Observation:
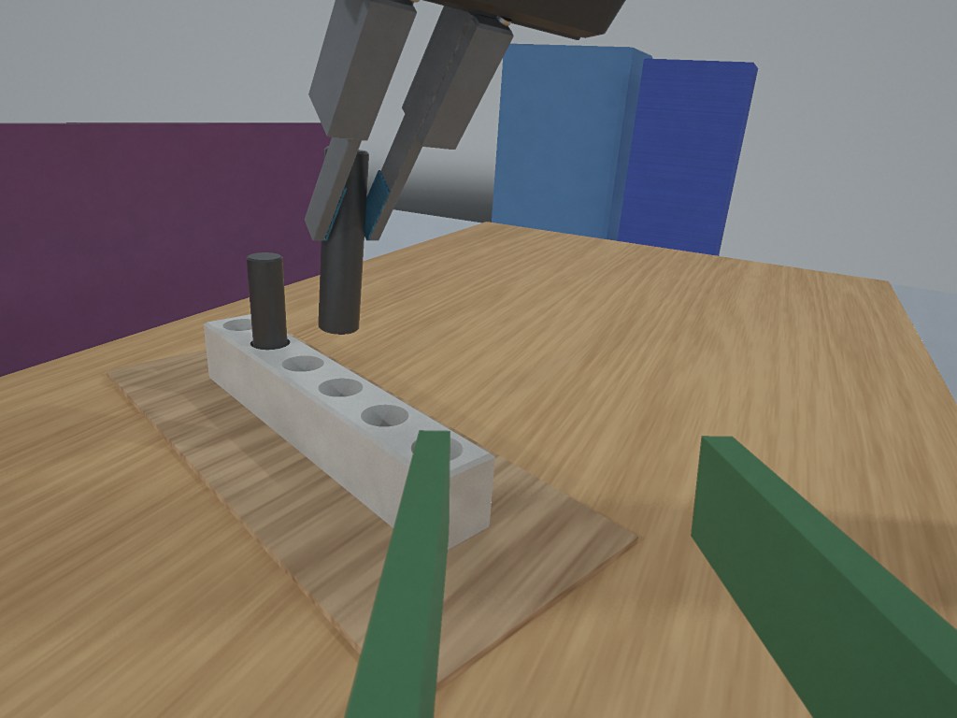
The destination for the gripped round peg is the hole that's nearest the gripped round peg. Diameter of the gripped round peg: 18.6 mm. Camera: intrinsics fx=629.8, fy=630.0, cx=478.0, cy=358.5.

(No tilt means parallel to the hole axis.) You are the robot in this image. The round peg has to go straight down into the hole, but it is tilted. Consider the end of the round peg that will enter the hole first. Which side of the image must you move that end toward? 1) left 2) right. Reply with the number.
2
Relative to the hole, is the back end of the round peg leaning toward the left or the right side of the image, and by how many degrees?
Toward the right side, 4 degrees
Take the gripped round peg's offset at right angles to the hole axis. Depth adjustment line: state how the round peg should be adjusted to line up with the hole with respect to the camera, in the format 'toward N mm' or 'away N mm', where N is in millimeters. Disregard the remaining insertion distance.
away 5.2 mm
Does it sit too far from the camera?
No.
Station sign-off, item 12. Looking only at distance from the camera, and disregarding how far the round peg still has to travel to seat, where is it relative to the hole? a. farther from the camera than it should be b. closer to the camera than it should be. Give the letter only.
b
